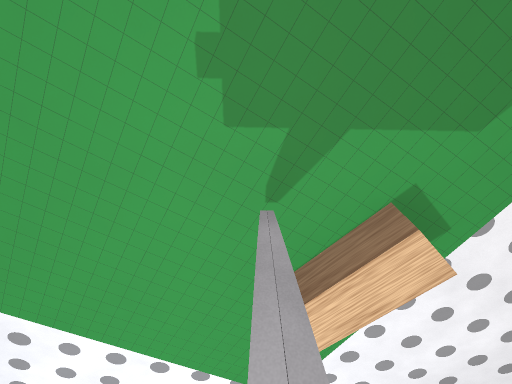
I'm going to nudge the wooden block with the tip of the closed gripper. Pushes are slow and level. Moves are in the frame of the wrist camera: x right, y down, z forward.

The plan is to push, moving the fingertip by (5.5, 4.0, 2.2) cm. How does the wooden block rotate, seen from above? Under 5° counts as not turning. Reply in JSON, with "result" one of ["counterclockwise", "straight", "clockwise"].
{"result": "clockwise"}

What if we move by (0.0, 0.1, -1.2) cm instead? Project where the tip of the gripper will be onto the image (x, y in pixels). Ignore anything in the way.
(267, 220)

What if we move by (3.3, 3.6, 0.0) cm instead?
(323, 280)
